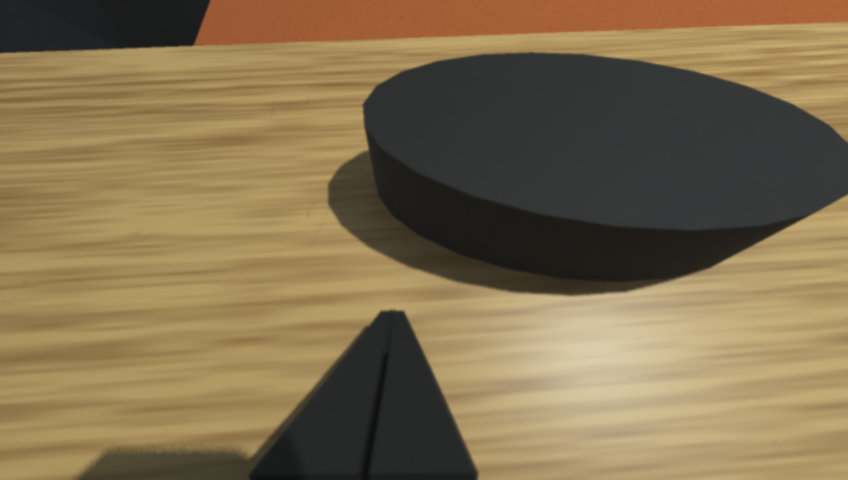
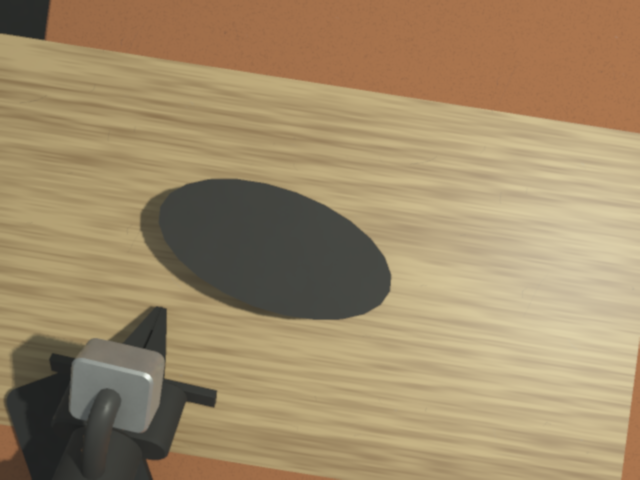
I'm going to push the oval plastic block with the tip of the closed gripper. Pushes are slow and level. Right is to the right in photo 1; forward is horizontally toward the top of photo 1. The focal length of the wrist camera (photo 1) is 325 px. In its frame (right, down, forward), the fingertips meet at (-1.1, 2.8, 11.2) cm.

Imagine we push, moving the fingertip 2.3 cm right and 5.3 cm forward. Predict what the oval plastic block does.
It slides, and turns clockwise by about 10° (seen from above).

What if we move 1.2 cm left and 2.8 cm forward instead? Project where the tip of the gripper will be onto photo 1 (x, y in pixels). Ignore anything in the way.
(364, 249)

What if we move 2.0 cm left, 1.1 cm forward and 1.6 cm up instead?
(328, 274)
